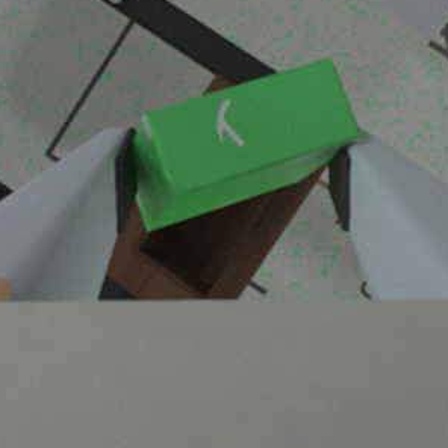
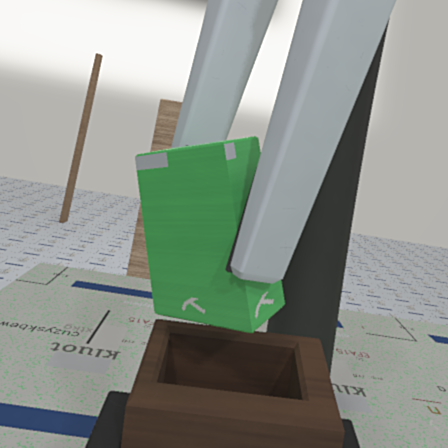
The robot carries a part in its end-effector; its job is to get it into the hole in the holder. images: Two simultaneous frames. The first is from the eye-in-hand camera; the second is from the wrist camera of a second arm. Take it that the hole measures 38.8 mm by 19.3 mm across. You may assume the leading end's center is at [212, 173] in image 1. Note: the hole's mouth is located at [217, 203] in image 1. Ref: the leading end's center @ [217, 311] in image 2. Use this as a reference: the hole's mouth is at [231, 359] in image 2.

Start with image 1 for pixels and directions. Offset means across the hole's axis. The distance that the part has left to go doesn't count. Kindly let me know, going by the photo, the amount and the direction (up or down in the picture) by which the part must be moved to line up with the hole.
Down, 6.3 mm

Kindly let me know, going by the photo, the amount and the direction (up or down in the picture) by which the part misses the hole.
Up, 6.3 mm

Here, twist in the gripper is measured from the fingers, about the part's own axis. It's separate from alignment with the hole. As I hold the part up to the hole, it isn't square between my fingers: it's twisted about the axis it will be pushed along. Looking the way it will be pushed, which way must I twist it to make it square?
Clockwise

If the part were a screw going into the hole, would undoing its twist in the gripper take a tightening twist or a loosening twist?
It would take a tightening twist of 19.3 degrees.

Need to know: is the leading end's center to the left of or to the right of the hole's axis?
Right

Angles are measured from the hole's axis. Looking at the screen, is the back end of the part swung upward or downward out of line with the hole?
upward

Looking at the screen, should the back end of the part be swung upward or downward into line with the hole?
downward

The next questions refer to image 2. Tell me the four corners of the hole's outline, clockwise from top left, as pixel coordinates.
[170, 328], [294, 344], [303, 396], [157, 378]

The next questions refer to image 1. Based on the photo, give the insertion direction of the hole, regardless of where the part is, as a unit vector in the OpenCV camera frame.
[0.15, 0.10, 0.98]

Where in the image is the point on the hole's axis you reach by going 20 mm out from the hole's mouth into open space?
[203, 202]

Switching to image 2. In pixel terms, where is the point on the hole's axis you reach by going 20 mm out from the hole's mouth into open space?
[241, 293]

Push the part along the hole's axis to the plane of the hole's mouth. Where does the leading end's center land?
[210, 364]

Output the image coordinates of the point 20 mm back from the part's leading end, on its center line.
[207, 237]

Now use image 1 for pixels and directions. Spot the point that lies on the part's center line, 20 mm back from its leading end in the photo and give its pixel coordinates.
[228, 154]

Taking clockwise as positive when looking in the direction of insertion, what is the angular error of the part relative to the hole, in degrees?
36.2°

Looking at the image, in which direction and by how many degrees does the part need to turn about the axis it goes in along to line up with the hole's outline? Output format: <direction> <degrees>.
counterclockwise 36.2

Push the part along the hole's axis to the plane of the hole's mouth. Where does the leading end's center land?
[222, 176]

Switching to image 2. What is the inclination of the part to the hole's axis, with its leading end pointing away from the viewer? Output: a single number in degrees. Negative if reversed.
-10.2

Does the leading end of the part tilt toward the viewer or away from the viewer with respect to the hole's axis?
Toward
